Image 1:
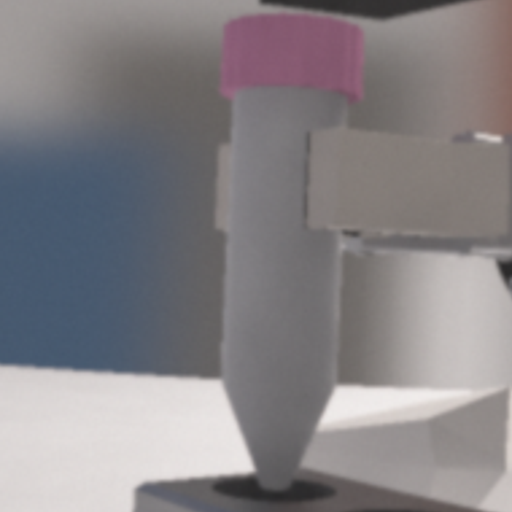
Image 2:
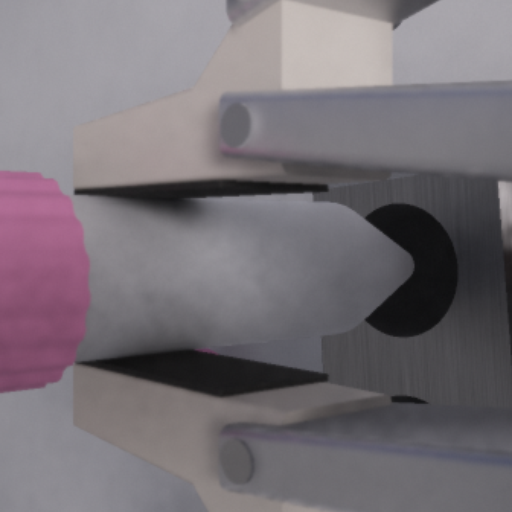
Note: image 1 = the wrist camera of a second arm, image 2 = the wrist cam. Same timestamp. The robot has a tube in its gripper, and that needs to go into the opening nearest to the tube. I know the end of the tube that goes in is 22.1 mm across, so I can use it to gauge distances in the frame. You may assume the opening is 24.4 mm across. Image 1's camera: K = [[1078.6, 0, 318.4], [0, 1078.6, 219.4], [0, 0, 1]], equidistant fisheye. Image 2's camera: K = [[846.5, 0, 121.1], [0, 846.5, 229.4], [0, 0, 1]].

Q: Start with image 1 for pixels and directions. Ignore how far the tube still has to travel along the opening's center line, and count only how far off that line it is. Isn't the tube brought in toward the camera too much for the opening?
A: No
